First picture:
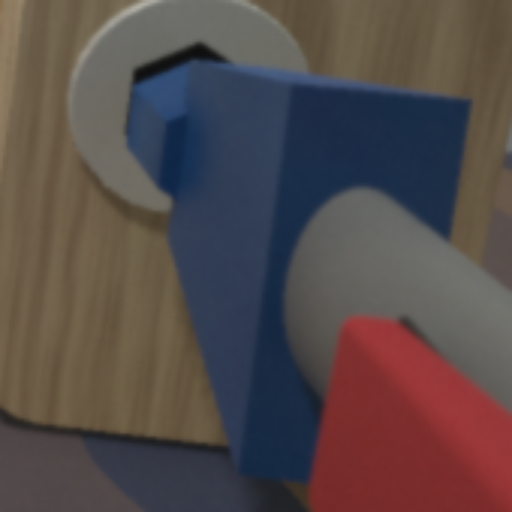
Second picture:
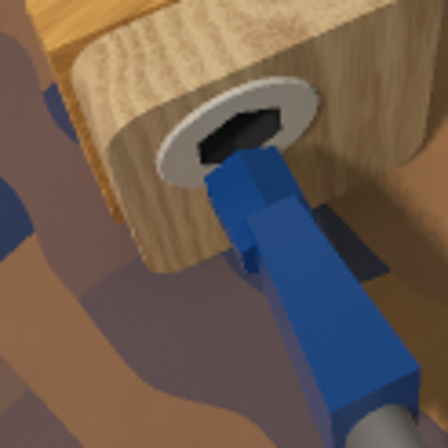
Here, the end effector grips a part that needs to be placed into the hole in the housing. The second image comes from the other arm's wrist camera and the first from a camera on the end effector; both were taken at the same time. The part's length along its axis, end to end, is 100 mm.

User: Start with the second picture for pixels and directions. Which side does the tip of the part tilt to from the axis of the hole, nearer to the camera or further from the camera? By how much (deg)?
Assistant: 5 degrees further
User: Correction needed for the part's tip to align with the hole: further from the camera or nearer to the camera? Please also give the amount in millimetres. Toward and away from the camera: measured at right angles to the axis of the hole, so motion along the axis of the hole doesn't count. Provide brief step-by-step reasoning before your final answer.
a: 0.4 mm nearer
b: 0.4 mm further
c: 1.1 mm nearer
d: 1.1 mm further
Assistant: The second picture: tip at (241, 171), hole at (240, 137)
The first picture: tip at (183, 120), hole at (190, 107)
Let g be the gap along the axis, d the offset away from the second picture's camera, and s the offset to the right in the second picture
s ≈ -3.2 mm
In the second picture it looks 6.5 mm out along the axis: 0.9 g + 0.43 d = 6.5
In the first picture it looks -2.0 mm across the axis (right is positive): -0.58 d + 0.82 s = -2.0
Solving: g = 7.7 mm, d = -1.1 mm
Answer: d
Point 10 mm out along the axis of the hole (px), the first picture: (210, 131)
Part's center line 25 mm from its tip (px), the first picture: (238, 176)
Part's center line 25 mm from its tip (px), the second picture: (294, 271)
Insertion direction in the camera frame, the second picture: [-0.44, -0.77, 0.47]
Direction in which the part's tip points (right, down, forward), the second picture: [-0.43, -0.73, 0.54]
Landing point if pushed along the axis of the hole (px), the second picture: (226, 142)
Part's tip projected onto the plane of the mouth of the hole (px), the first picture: (169, 101)
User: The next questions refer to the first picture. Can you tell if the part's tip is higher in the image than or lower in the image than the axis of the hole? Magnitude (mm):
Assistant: 0.8 mm higher
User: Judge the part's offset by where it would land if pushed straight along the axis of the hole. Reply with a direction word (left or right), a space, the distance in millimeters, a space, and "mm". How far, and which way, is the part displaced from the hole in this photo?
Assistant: left 3.2 mm
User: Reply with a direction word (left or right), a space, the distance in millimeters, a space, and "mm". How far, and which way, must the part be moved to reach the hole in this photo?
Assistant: right 3.2 mm
